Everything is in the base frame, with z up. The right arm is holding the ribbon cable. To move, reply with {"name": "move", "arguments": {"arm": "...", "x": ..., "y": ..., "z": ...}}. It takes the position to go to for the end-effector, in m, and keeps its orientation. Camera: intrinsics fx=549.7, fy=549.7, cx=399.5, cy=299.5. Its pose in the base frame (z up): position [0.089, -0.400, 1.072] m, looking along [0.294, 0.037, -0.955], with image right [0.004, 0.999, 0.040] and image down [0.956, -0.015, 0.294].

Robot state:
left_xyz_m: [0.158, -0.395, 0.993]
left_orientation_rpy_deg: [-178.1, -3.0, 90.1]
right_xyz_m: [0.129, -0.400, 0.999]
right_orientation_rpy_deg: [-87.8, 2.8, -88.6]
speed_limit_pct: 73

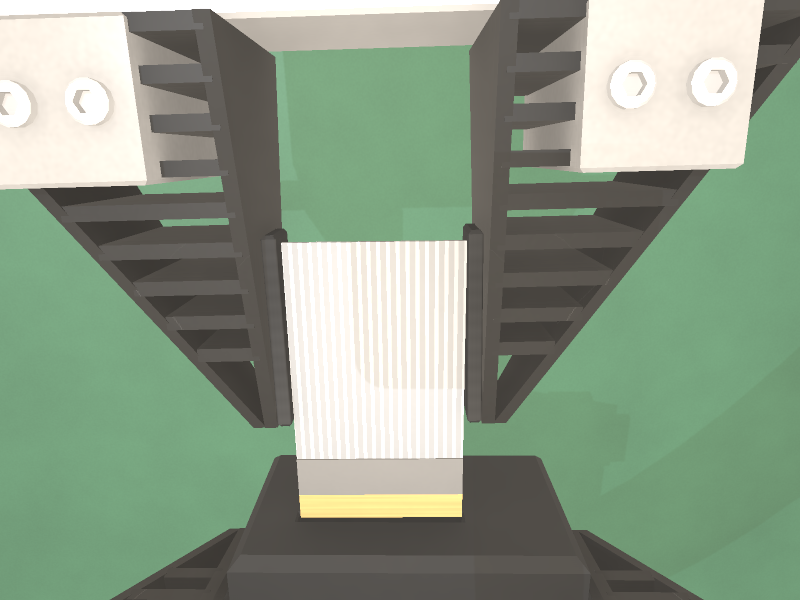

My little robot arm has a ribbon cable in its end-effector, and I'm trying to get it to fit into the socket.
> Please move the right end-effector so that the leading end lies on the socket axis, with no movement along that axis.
{"name": "move", "arguments": {"arm": "right", "x": 0.129, "y": -0.400, "z": 0.999}}
